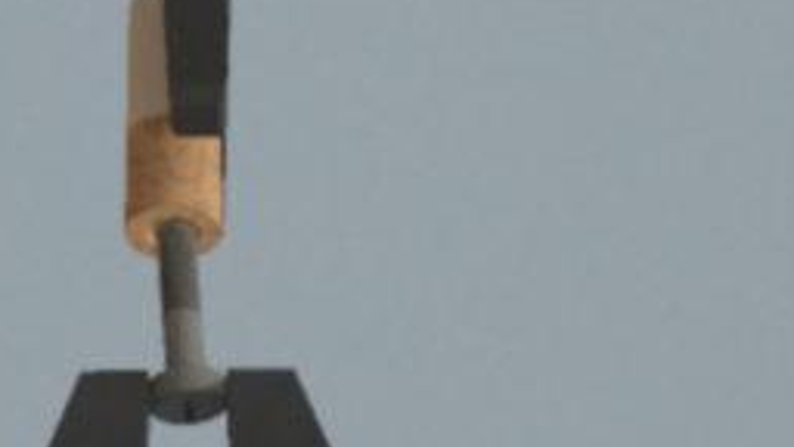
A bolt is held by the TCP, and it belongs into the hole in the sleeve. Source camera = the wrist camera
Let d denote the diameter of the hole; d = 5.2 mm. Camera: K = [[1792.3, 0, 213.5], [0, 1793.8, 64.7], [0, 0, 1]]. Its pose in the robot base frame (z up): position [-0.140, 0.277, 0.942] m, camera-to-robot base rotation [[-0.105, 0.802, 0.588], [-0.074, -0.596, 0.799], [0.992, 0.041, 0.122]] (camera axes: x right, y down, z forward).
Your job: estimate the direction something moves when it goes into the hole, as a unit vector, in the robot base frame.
[-0.24, 0.97, 0.03]
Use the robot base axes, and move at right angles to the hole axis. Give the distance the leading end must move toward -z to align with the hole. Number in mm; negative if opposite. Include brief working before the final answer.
Move to the right ≈ -0.2 mm, along [-0.09, -0.05, 0.99]
Move away from the viewer ≈ 14.6 mm, along [0.97, 0.24, 0.10]
z: -0.2 × 0.99 + 14.6 × 0.1 = 1.3 mm
So: -1.3
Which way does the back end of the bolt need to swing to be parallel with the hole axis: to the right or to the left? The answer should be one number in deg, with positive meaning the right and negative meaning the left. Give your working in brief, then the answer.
Leading end at [174, 231]
10 mm back along its center line: [182, 322]
If it were straight, that would be at [175, 318]
The difference has a component of 7.0 px to the right
At about 10.46 px/mm, that's 7.0 / 10.46 = 0.7 mm
Its back end leans asin(0.7 / 10) = 4° that way, so its leading end points to the left
So: -4
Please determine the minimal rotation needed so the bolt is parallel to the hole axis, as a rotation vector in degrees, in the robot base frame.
[4, 1, -4]
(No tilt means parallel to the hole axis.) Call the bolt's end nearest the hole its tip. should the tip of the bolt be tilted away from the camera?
yes
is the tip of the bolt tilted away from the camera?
no
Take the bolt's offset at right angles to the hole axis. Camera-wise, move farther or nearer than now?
Farther
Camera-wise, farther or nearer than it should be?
Nearer
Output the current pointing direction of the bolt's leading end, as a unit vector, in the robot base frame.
[-0.31, 0.95, -0.05]
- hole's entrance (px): [173, 233]
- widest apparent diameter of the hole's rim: 47 px
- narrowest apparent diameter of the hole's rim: 27 px
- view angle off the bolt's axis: 60 deg
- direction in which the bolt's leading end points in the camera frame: [-0.08, -0.82, 0.57]
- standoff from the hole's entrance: 9.6 mm
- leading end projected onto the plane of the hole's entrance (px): [174, 153]
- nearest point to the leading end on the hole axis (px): [173, 309]
